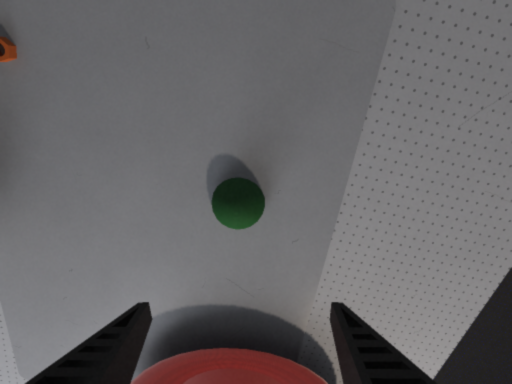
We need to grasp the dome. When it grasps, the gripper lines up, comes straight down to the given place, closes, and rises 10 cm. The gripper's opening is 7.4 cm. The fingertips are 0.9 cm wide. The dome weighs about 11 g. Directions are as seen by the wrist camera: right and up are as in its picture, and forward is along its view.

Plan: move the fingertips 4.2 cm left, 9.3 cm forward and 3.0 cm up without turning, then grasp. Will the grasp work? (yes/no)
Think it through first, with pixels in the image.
Open fingertips: (138, 218) and (240, 217)
Their height above the table: 1.8 cm
Way in: a finger hits the dome at (240, 214).
Answer: no
